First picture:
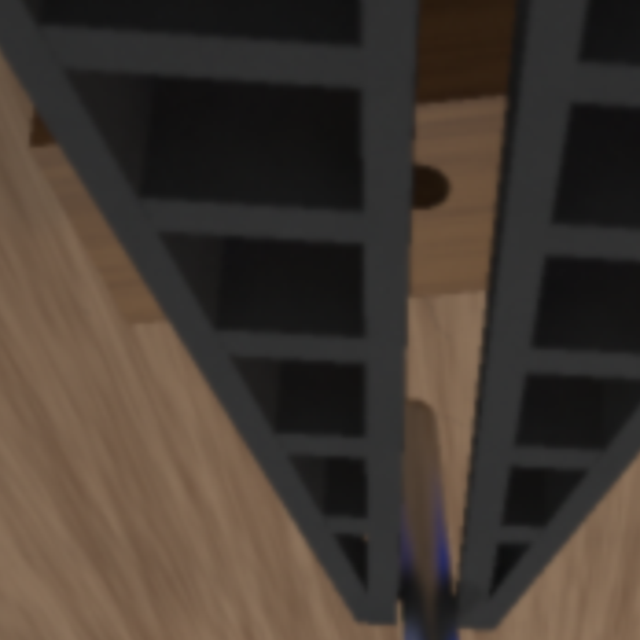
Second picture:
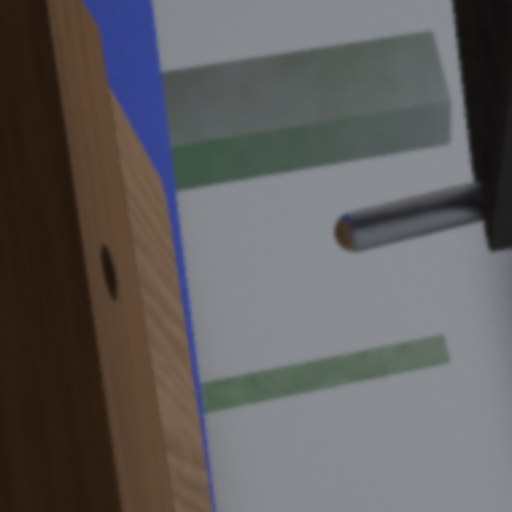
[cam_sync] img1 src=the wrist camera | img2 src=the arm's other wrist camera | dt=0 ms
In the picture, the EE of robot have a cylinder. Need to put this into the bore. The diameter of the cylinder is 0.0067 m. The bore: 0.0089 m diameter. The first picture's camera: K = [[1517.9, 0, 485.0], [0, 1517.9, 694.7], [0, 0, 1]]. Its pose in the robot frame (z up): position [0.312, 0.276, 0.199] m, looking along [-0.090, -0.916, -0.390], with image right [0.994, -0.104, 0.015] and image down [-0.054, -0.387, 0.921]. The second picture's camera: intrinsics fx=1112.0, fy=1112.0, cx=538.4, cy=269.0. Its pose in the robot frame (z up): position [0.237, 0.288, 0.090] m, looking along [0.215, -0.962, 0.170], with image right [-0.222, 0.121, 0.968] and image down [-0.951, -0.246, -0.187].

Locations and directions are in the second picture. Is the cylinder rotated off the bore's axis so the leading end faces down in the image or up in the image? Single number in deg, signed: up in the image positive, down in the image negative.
-3.5

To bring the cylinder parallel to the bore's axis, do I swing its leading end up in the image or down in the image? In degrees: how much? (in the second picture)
Up, 3.5°

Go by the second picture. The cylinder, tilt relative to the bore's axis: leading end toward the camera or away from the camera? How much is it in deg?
Toward, 3.8°
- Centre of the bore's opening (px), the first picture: (417, 187)
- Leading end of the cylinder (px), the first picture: (409, 402)
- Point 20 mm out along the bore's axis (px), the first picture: (417, 309)
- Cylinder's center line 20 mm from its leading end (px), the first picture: (422, 544)
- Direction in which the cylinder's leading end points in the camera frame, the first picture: [-0.10, -0.93, 0.35]
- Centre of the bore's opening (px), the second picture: (109, 272)
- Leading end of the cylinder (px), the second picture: (334, 236)
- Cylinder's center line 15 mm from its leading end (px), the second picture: (426, 214)
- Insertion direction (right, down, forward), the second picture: [-0.97, 0.19, -0.17]
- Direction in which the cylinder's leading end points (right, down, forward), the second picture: [-0.94, 0.25, -0.23]
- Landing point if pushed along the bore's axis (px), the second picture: (109, 278)
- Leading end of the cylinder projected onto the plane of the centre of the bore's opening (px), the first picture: (410, 187)

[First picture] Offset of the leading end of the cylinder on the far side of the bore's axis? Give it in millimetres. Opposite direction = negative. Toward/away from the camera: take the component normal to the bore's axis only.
-0.1

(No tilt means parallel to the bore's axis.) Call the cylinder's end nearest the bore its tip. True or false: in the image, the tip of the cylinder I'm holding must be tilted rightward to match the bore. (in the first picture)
True
